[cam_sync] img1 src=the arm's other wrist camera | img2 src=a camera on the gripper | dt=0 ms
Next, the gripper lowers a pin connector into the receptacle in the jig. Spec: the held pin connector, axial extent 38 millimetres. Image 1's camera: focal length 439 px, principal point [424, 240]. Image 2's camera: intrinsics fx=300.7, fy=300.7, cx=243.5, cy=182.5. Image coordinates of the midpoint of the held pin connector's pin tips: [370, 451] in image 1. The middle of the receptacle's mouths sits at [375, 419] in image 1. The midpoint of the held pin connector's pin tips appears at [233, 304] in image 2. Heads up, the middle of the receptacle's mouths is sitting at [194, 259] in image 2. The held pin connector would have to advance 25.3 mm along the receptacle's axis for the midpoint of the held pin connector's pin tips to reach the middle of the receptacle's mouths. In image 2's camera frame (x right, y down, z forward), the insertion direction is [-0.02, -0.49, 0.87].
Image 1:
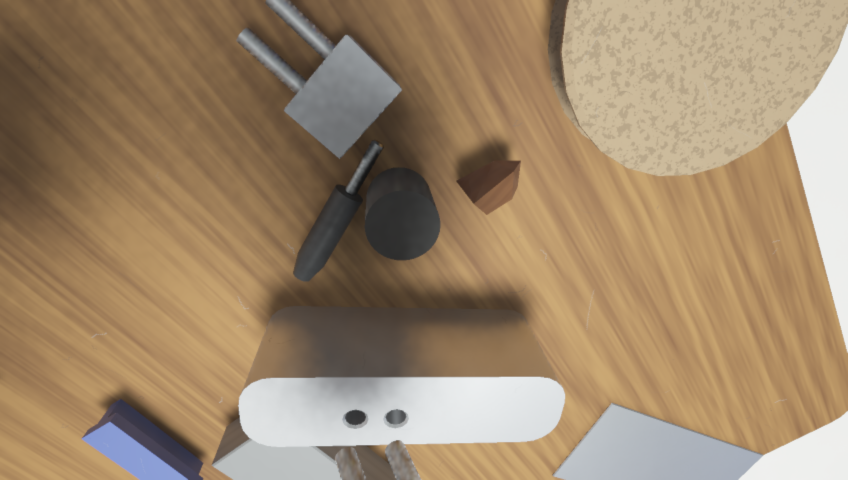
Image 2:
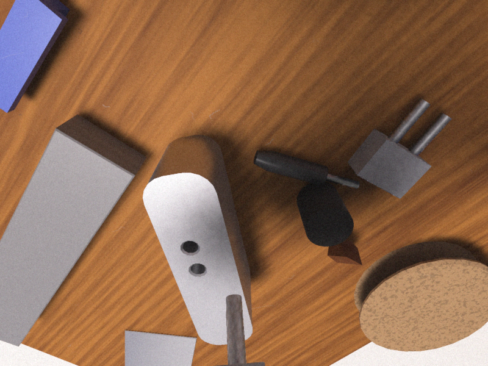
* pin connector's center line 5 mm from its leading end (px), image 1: [377, 469]
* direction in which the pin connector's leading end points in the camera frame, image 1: [-0.41, -0.40, 0.82]
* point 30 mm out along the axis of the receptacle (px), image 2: [181, 328]
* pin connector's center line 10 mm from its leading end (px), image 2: [235, 338]
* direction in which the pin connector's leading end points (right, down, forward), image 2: [-0.08, -0.74, 0.66]
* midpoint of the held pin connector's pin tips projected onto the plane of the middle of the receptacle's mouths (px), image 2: [234, 250]
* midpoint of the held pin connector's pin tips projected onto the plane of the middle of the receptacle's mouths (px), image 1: [371, 374]
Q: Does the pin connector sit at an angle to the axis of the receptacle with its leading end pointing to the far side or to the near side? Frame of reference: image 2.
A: near side
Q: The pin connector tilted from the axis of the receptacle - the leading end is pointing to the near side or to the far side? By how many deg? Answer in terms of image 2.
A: near side, 18 degrees
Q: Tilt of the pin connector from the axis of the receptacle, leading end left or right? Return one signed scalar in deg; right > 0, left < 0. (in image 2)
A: -6
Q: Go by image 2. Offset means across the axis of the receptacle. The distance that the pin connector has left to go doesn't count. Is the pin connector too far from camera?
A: No
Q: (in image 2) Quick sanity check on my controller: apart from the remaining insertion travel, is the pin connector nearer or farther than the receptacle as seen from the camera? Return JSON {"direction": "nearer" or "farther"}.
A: {"direction": "nearer"}
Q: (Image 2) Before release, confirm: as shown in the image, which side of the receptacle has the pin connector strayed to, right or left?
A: Right
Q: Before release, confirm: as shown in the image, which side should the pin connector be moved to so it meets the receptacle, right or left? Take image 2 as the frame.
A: Left
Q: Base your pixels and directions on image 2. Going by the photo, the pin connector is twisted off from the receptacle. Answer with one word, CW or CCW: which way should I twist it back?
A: CCW
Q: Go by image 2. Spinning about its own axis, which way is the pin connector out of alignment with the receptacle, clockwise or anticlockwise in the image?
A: It's out clockwise.
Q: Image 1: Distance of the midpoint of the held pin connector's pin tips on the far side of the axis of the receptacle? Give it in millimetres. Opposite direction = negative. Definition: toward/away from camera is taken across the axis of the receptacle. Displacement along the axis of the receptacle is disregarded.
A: -16.8
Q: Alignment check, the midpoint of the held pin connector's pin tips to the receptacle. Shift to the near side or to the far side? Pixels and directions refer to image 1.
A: far side
